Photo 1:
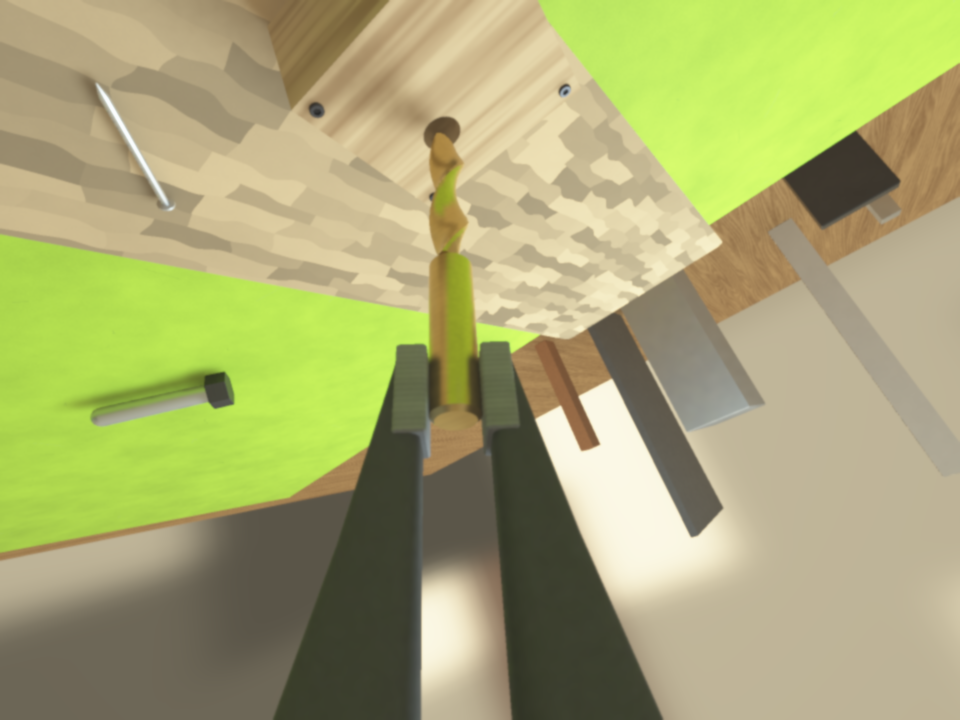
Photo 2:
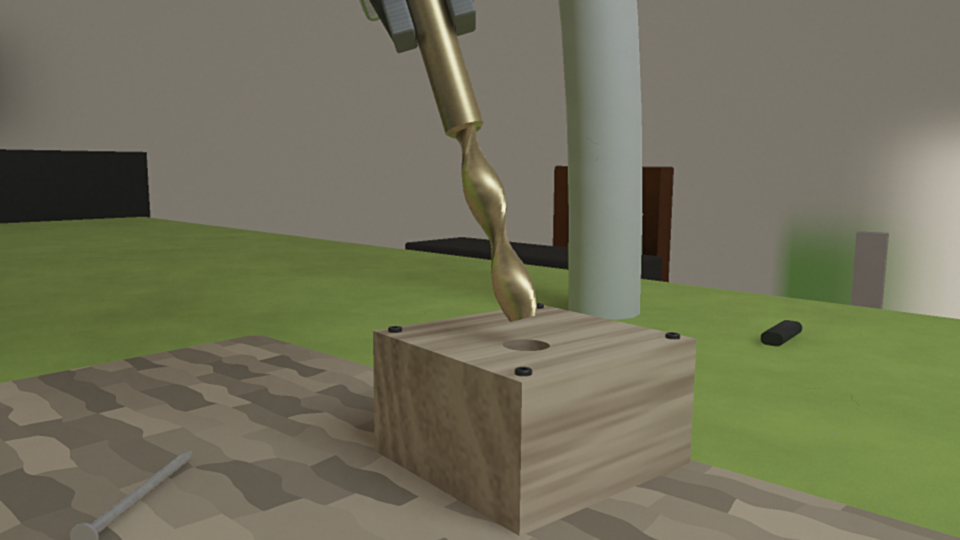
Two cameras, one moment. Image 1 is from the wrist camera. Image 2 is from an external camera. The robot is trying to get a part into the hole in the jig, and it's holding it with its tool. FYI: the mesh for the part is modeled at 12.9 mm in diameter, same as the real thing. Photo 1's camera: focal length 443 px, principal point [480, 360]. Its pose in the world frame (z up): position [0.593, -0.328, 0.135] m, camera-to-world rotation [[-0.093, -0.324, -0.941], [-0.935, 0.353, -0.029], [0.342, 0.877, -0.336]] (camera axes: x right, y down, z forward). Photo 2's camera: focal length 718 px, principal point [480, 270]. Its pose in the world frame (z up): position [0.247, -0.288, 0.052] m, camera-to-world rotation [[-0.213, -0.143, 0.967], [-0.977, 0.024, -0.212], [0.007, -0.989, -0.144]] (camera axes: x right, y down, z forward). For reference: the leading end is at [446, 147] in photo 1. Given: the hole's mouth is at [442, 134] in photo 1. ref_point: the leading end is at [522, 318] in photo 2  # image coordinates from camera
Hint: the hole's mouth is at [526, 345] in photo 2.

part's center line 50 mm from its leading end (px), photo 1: [449, 237]
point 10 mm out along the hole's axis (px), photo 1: [450, 152]
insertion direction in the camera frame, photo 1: [-0.34, -0.88, 0.34]
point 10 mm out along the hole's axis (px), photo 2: [526, 314]
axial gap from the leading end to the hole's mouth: 8.3 mm
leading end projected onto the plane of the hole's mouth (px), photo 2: [522, 344]
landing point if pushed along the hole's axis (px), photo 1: [439, 131]

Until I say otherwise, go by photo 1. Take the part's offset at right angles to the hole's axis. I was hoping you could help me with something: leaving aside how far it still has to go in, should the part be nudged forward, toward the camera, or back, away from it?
back

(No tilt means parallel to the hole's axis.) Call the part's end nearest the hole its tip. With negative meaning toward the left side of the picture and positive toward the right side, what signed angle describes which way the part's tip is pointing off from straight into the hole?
+12°

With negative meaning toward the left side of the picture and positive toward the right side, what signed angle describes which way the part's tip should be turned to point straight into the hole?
-12°

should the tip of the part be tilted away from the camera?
no

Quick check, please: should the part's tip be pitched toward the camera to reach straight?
Yes

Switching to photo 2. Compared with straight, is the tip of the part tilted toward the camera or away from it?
The tip is tilted 10° toward the camera.

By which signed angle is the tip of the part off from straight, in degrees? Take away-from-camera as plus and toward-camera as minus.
-10°
